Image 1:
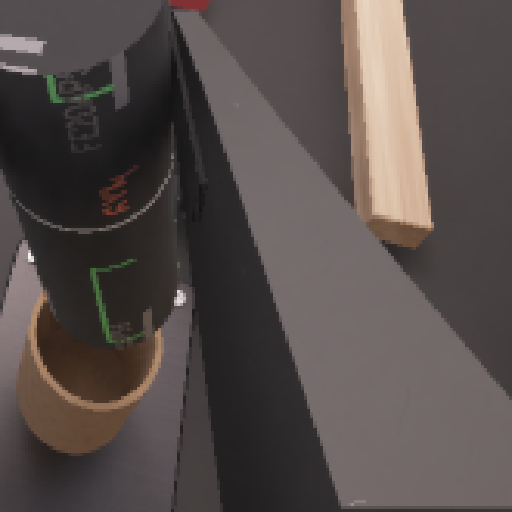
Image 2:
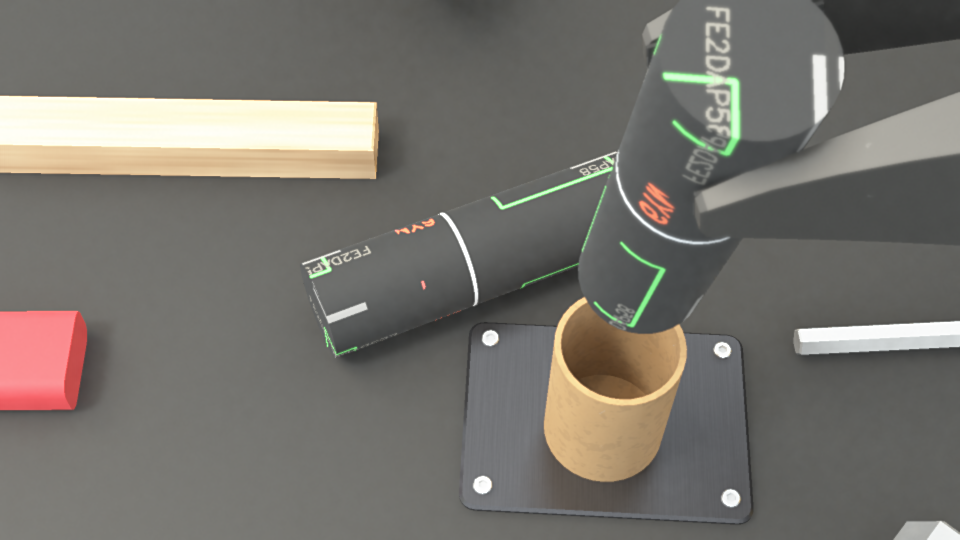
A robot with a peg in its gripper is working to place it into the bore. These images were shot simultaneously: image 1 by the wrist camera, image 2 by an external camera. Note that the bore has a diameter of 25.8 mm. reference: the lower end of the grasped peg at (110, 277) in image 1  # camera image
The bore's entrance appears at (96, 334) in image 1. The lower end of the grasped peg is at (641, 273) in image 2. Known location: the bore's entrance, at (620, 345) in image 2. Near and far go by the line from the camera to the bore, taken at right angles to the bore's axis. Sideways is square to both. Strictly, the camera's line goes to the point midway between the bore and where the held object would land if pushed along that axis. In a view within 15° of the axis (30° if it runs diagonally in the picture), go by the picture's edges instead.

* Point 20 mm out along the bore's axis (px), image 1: (111, 301)
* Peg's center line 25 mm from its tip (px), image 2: (665, 225)
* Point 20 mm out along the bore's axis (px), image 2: (631, 297)
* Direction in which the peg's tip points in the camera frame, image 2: [-0.05, 0.34, 0.94]
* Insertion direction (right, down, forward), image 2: [-0.02, 0.54, 0.84]
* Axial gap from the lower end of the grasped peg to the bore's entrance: 32.4 mm
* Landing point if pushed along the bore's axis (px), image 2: (623, 354)
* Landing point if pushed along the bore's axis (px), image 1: (86, 334)
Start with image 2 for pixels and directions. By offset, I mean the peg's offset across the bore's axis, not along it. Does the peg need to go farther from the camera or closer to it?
Farther from the camera, by 1.9 mm.
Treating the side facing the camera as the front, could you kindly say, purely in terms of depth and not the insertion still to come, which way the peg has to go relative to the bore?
Toward the back
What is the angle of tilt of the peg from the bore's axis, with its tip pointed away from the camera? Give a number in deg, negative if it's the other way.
+12
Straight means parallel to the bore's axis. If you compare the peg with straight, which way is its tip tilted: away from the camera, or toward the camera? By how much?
Away from the camera, 12 degrees
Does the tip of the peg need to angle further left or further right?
Further right
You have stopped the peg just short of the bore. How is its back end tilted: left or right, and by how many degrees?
Right, 5°
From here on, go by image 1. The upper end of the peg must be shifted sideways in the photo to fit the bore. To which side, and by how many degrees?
Right, 12°
